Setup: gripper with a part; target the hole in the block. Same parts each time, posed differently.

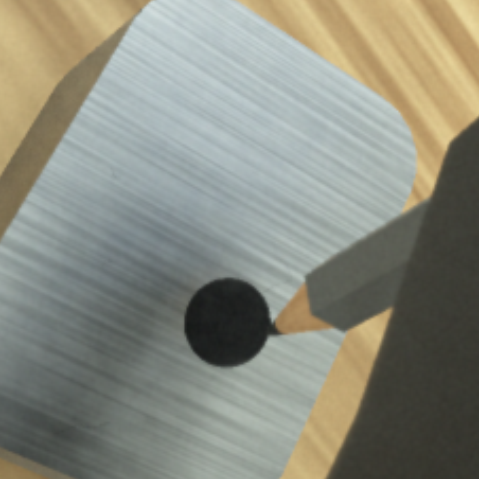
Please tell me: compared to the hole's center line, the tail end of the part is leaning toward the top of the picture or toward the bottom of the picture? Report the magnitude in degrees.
up, 14 deg
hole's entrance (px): [228, 322]
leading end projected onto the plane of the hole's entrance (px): [256, 333]

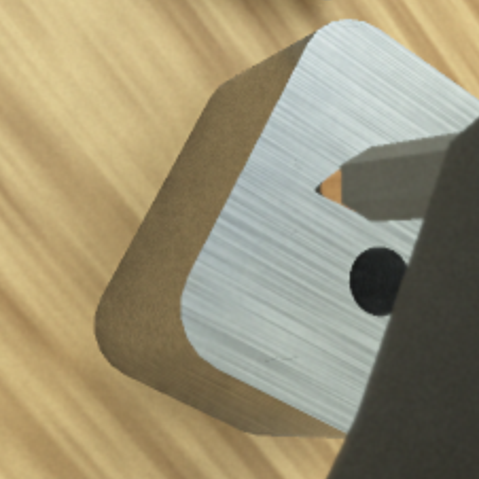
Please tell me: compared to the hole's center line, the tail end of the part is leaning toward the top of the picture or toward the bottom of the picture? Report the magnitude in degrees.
down, 5 deg
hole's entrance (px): [380, 281]
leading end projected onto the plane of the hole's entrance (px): [240, 215]

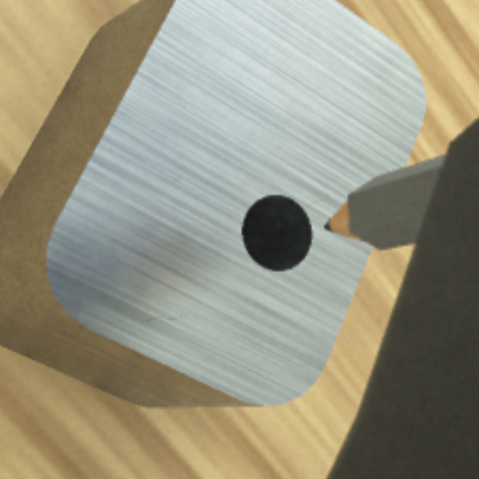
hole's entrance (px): [277, 232]
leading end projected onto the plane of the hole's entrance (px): [264, 241]

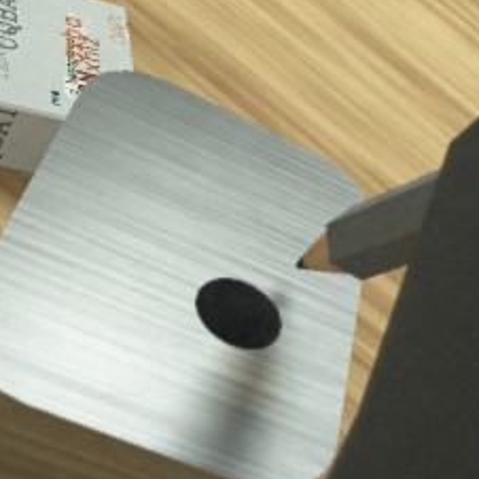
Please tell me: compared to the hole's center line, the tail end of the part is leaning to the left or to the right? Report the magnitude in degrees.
right, 15 deg
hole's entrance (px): [239, 313]
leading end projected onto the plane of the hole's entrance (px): [289, 278]

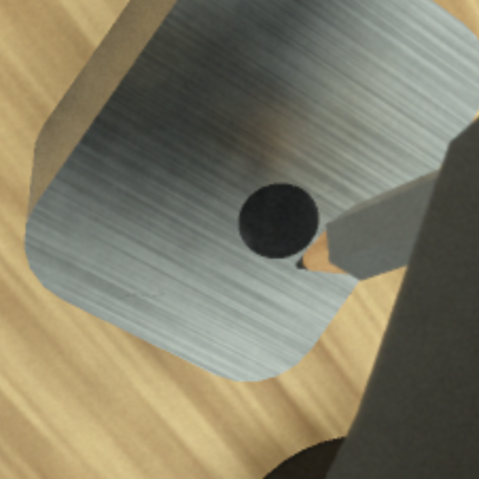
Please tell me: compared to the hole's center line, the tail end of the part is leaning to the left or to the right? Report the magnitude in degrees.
right, 27 deg
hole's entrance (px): [279, 221]
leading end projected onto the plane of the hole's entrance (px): [280, 227]

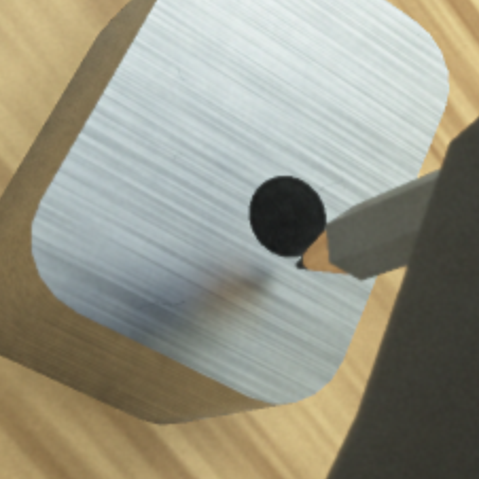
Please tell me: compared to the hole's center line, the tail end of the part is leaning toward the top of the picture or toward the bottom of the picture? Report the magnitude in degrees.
0 deg
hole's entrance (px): [288, 216]
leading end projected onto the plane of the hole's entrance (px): [285, 270]

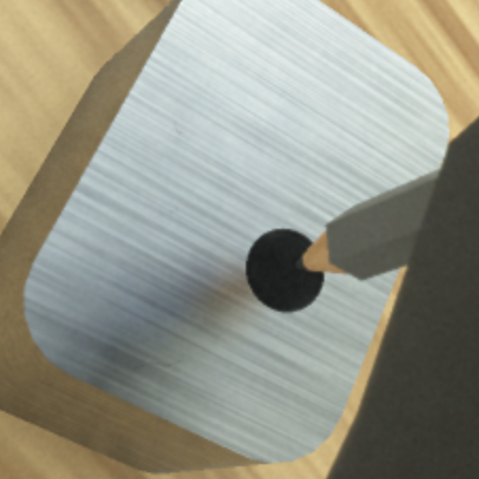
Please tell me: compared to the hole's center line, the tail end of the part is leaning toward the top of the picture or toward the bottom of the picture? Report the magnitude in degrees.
0 deg
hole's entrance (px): [286, 270]
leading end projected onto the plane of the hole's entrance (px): [286, 270]

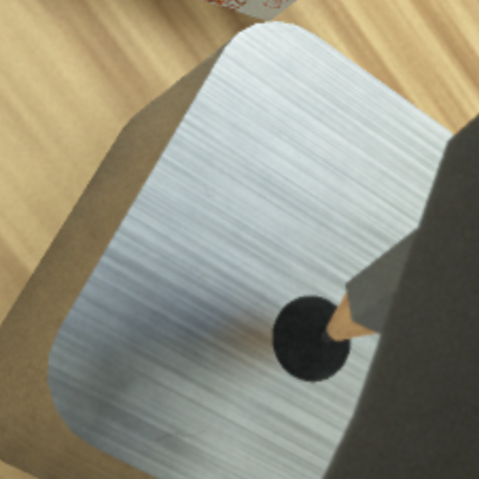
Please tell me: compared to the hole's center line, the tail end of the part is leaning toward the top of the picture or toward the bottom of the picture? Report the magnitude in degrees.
up, 10 deg
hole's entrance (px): [312, 338]
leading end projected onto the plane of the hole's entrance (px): [315, 341]
